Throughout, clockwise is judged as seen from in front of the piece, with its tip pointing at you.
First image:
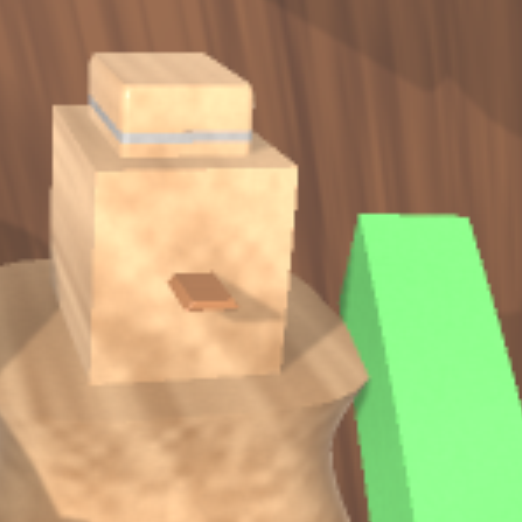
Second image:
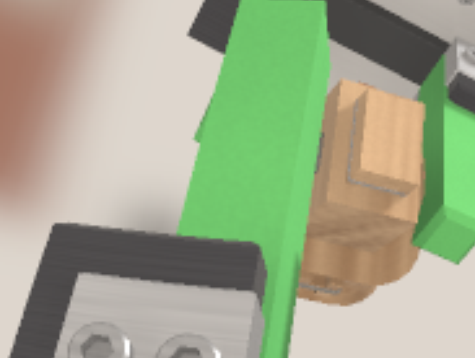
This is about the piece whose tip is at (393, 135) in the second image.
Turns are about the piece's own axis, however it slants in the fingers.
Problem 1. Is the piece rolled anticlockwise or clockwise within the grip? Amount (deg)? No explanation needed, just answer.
12° anticlockwise
